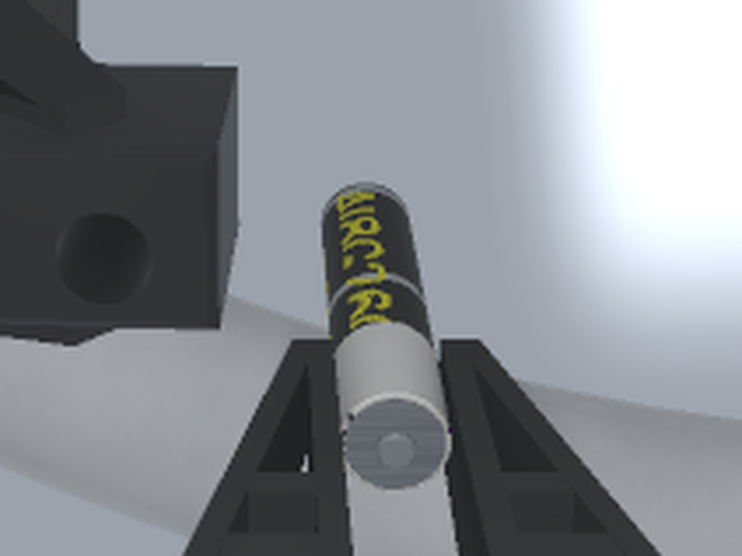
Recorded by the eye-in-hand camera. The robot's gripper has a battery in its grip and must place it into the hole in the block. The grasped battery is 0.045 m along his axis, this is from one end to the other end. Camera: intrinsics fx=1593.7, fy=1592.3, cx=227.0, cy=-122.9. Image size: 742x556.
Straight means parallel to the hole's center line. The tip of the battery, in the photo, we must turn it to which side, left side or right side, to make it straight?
right

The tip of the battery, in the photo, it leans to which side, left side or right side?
left

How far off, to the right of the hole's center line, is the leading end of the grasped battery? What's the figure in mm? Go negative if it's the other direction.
30.0

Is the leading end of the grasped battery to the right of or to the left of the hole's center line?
right

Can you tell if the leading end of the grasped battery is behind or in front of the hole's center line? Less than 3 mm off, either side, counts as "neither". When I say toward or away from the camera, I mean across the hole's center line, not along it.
in front

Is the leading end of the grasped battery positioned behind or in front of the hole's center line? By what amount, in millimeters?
in front, 11.6 mm

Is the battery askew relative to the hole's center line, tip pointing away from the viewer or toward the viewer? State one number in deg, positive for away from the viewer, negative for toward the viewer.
-3

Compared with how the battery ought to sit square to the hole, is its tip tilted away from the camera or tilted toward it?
Toward it

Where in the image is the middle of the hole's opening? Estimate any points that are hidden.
(103, 259)

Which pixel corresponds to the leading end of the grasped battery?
(365, 221)

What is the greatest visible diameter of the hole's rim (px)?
98 px

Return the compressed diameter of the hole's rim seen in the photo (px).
90 px

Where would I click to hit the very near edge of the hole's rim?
(111, 214)

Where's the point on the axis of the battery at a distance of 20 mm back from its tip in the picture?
(376, 309)

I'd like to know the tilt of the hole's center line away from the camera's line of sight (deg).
27°

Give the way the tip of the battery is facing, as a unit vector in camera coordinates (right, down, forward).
[0.02, -0.26, 0.97]

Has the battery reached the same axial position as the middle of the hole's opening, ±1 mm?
yes

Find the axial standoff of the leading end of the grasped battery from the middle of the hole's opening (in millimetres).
0.6 mm

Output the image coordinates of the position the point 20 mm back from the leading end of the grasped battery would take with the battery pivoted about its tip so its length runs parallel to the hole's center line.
(365, 299)

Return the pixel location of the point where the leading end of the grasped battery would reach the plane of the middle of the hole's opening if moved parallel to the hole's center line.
(365, 220)
